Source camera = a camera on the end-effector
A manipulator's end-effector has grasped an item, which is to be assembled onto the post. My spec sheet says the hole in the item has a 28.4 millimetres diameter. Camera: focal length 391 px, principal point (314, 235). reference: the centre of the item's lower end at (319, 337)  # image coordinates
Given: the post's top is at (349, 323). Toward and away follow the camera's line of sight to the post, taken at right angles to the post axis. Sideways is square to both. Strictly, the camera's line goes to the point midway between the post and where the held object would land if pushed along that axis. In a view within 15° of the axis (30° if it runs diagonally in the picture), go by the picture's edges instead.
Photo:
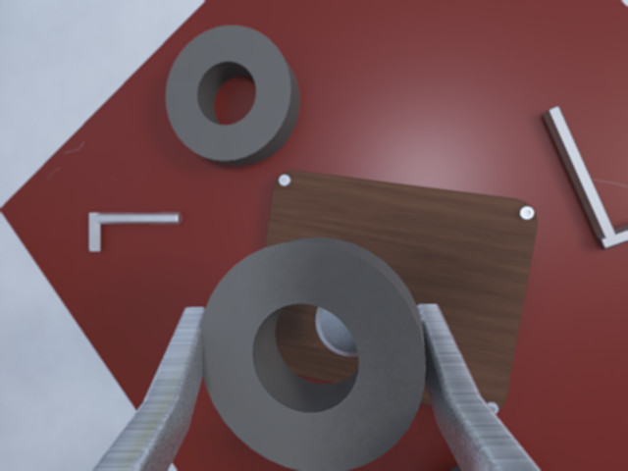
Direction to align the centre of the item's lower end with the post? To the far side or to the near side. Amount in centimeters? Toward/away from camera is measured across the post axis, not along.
near side, 0.41 cm
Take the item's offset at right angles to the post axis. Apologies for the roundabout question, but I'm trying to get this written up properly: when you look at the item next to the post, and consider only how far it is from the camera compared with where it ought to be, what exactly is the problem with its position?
It's too far from the camera
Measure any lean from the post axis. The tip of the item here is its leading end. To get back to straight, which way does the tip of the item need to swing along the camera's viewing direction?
Away from the camera
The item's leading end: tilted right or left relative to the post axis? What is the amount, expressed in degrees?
right, 2°
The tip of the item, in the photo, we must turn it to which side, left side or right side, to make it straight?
left
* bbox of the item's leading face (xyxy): [228, 237, 424, 435]
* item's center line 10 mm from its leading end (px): (311, 349)
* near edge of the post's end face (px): (363, 298)
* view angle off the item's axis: 23°
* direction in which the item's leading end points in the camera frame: [0.26, -0.06, 0.97]
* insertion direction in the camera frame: [0.20, -0.03, 0.98]
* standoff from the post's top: 1.54 cm
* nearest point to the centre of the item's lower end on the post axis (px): (343, 336)
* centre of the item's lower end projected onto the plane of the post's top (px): (328, 324)
